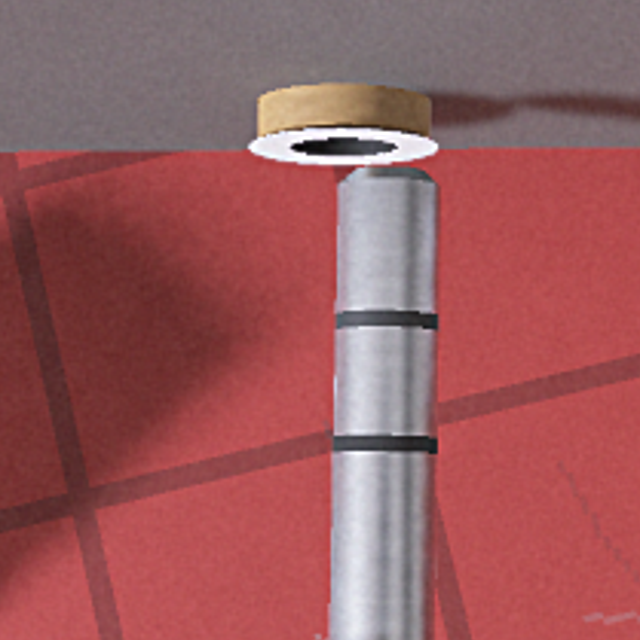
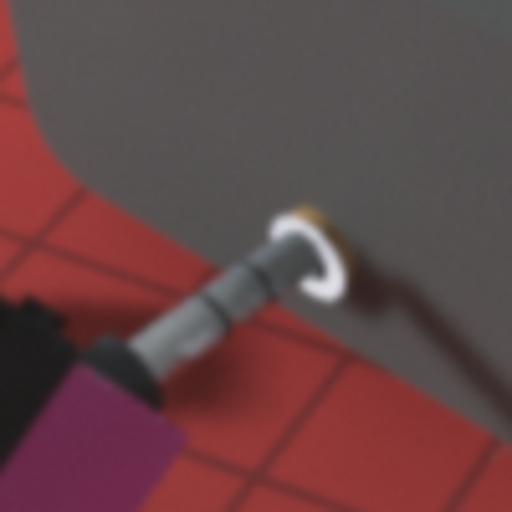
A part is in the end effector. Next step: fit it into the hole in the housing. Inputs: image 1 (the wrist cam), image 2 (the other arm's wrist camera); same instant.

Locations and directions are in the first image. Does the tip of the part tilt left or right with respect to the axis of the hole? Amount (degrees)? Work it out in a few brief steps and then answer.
Tip at [389, 171]
20 mm back along its center line: [384, 494]
If it were straight, that would be at [390, 494]
The difference has a component of 6.1 px left
At about 16.46 px/mm, that's 6.1 / 16.46 = 0.4 mm
Its tail end leans asin(0.4 / 20) = 1° that way, so its tip points right
Answer: 1° right
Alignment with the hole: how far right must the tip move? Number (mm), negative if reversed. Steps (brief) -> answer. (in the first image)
Tip at [389, 171], hole at [344, 147]
Gap along the axis ≈ 2.6 mm
Pushed straight in, it lands at [389, 130]
Its miss has a component of 45.8 px right
Scale that way ≈ 15.72 px/mm
Offset = 45.8 / 15.72 = 2.9 mm
Answer: -2.9
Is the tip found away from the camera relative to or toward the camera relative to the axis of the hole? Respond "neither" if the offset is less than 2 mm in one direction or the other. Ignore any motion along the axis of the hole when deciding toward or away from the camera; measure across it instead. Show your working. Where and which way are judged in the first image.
The first image: tip at [389, 171], hole at [344, 147]
The second image: tip at [308, 247], hole at [307, 258]
Let g be the gap along the axis, d the offset away from the first image's camera, and s the offset to the right in the first image
s ≈ 2.9 mm
In the first image it looks 1.5 mm out along the axis: 0.98 g + 0.19 d = 1.5
In the second image it looks -1.0 mm across the axis (down is positive): 0.6 d + 0.8 s = -1.0
Solving: g = 2.6 mm, d = -5.5 mm
Answer: Toward
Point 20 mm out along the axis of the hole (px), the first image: [343, 454]
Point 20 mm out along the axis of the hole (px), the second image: [196, 341]
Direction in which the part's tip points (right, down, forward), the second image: [0.60, -0.58, 0.55]
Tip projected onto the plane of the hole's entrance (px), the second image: [322, 236]
